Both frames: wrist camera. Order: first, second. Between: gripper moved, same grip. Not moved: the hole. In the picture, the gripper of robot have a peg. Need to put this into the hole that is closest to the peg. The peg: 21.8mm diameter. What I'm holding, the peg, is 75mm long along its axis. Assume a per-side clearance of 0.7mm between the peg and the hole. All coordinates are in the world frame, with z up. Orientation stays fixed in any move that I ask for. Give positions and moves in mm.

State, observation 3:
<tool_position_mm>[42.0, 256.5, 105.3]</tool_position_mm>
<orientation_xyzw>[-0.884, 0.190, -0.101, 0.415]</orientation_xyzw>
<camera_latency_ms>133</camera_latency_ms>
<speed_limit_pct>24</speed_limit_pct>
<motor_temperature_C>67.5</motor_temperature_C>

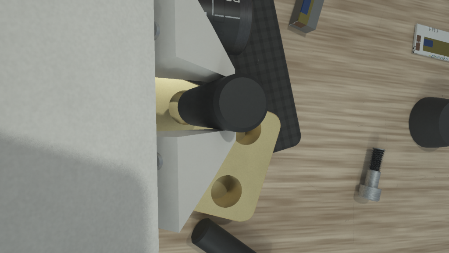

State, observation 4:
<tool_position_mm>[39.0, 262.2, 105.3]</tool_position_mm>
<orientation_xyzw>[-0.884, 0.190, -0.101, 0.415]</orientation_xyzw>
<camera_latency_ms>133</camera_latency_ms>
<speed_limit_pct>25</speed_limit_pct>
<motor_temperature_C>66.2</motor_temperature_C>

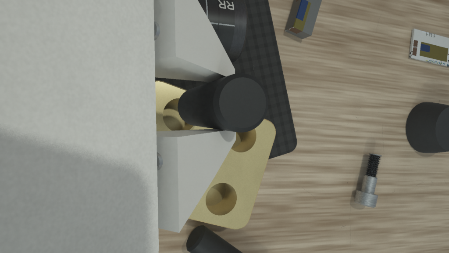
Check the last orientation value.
[-0.884, 0.190, -0.101, 0.415]

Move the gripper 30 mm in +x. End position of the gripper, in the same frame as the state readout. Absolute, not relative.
[69.0, 262.2, 105.3]
